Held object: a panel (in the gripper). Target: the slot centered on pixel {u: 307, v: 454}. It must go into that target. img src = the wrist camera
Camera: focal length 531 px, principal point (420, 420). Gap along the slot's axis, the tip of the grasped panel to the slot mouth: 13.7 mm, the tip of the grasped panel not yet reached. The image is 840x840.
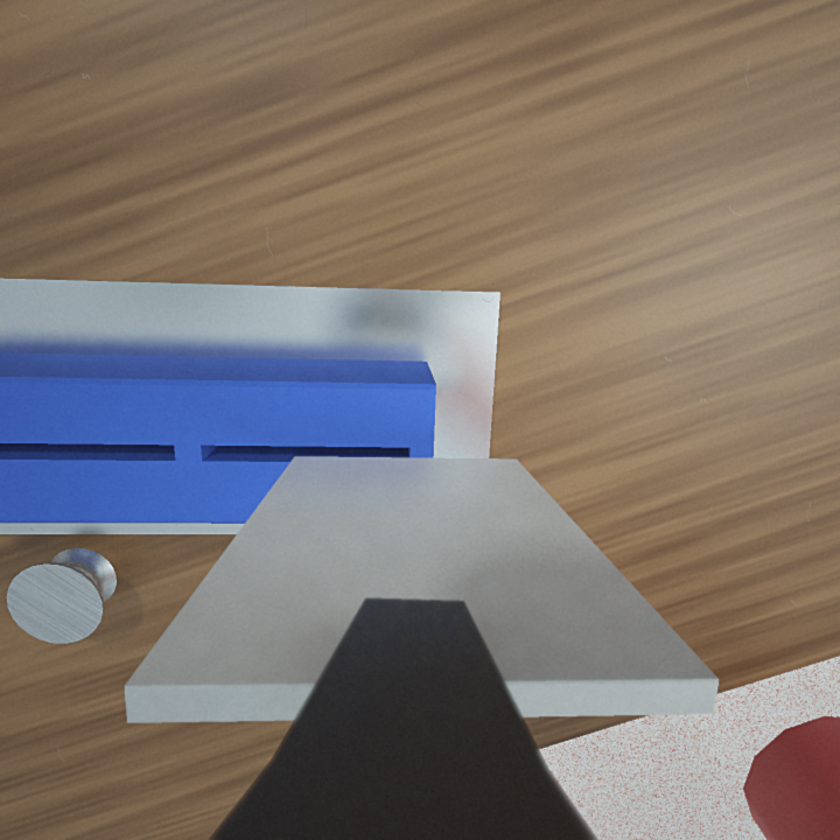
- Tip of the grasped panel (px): (406, 464)
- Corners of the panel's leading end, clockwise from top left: (295, 456), (516, 458), (515, 473), (295, 471)
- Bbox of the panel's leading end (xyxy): [295, 456, 516, 473]
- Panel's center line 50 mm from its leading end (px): (413, 536)
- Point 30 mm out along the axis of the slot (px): (288, 495)
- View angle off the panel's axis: 15°
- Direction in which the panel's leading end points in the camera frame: [-0.05, -0.18, 0.98]
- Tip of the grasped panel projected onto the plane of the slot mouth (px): (405, 448)
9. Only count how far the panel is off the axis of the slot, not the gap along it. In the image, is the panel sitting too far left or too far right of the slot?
Right
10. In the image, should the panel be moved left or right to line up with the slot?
Left
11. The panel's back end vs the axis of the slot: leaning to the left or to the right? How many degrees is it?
Left, 1°
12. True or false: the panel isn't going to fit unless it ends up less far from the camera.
False
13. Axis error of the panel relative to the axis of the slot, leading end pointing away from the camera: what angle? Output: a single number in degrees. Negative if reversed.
5
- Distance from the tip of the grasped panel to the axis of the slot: 29.1 mm
